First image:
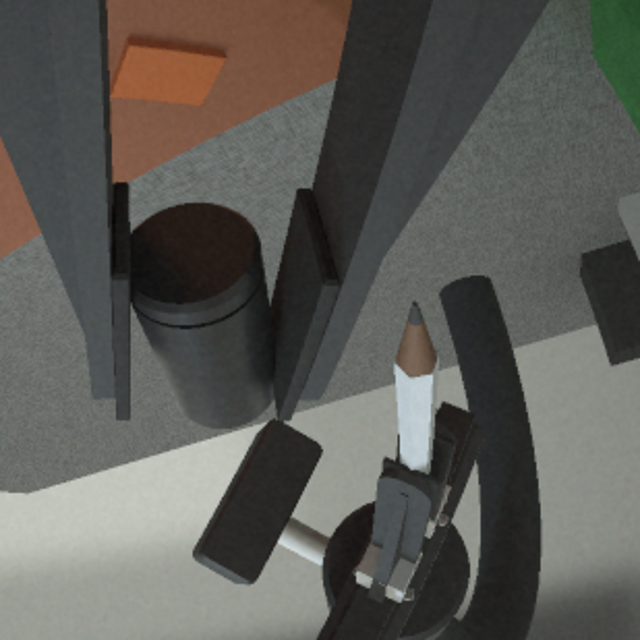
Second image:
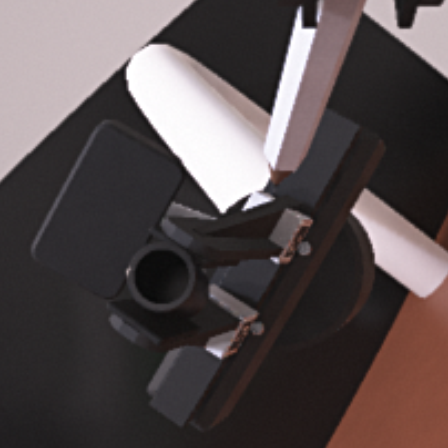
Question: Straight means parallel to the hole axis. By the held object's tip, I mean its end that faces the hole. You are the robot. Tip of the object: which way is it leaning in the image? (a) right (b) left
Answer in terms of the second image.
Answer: b
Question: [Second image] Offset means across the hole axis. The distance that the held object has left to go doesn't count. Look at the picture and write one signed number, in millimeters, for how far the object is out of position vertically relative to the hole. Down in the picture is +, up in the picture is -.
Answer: -22 mm
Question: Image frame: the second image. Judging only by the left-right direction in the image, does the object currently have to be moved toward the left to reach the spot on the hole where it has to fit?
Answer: Yes
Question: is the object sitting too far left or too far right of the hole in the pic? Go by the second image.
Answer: too far right
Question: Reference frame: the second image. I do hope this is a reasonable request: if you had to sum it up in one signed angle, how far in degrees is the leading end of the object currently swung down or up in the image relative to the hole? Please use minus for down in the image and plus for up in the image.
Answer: -5.9°
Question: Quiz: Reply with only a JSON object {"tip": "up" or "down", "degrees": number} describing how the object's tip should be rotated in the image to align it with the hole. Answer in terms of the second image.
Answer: {"tip": "up", "degrees": 5.9}
